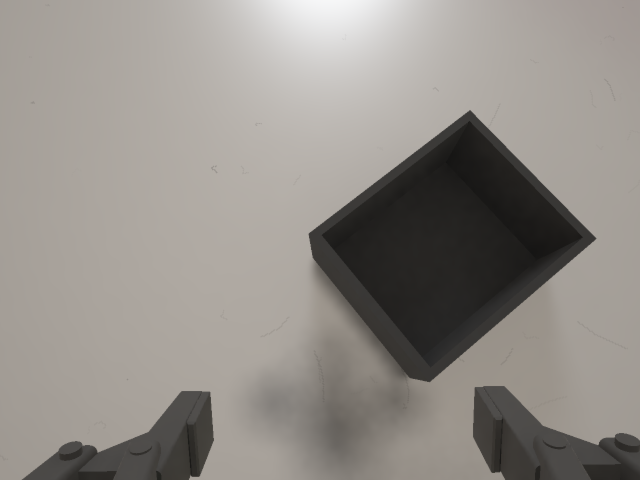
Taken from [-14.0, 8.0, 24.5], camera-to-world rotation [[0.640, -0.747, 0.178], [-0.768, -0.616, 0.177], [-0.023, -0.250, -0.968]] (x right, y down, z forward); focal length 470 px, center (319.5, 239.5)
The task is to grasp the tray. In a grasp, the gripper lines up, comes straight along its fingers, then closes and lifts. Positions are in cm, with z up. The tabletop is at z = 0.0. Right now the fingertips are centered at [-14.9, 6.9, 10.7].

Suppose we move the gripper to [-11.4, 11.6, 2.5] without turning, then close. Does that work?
Yes

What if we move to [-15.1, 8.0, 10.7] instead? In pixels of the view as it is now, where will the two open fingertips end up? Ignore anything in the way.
[178, 395] and [436, 391]

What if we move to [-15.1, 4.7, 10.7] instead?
[264, 476] and [534, 472]

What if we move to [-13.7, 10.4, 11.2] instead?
[146, 299] and [398, 294]

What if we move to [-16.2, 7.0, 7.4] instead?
[207, 434] and [419, 431]

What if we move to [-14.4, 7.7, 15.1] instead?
[142, 390] and [519, 383]

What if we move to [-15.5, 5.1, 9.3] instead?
[253, 469] and [497, 466]
